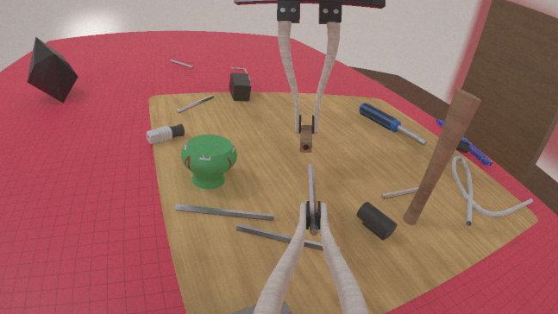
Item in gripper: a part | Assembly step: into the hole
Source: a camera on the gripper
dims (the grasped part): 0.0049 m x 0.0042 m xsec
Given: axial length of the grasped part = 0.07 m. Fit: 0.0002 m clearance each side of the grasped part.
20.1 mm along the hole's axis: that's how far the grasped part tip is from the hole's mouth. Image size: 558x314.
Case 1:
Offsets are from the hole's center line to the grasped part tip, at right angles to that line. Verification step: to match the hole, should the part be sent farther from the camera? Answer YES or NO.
NO
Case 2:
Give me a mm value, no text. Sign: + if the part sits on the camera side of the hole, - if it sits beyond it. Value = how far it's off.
-5.6
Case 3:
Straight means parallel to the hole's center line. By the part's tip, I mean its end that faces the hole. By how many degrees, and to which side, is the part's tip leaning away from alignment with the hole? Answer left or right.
2 degrees, left
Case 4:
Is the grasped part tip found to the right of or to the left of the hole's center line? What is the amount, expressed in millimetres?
Right, 3.5 mm
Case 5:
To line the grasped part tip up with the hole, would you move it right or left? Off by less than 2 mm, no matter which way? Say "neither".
Left
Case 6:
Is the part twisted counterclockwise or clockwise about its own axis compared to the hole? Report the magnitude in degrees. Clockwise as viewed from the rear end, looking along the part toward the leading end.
Can't tell exactly from this view: somewhere between 4° clockwise and 36° counterclockwise. I'd look again from closer, or from another side.
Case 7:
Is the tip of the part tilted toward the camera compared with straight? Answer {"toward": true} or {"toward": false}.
{"toward": true}
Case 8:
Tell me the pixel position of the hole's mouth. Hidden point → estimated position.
(305, 147)
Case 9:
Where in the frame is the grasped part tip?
(310, 166)
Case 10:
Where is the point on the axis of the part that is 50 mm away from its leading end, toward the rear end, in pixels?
(312, 209)
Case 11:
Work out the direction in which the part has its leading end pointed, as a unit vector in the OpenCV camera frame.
[-0.01, -0.59, 0.81]
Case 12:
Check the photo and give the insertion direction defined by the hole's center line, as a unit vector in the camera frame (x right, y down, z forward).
[0.02, -0.56, 0.83]
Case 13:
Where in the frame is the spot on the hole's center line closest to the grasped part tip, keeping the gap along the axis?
(305, 159)
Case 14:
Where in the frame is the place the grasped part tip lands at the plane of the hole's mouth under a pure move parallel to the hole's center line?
(310, 154)
